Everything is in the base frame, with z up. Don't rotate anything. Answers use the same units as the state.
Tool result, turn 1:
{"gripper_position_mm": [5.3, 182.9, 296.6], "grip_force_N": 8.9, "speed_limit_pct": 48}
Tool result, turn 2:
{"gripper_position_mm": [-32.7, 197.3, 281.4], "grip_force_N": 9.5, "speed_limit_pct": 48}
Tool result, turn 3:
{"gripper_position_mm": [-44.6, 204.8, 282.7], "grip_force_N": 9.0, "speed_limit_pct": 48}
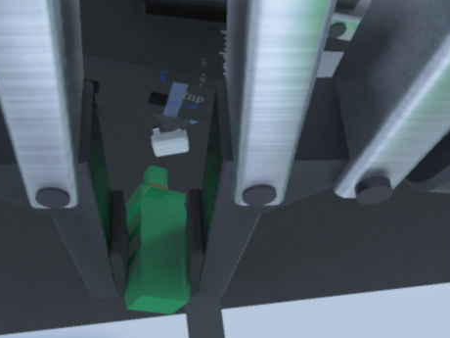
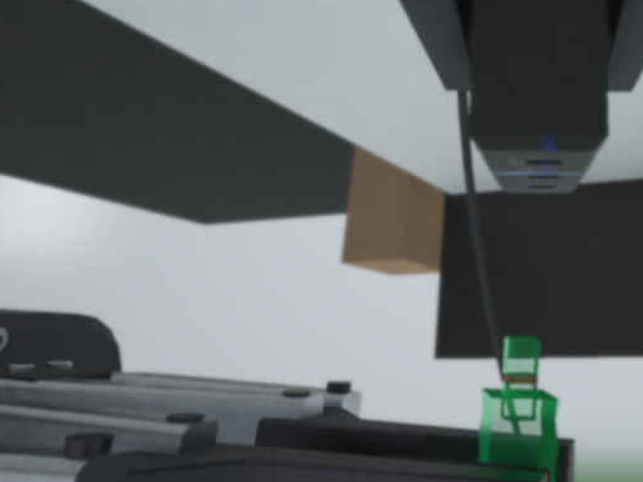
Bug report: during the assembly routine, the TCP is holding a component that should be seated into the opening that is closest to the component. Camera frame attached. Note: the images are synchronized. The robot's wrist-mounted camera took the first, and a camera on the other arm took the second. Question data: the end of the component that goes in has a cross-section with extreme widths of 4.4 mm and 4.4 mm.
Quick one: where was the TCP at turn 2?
[-32.7, 197.3, 281.4]
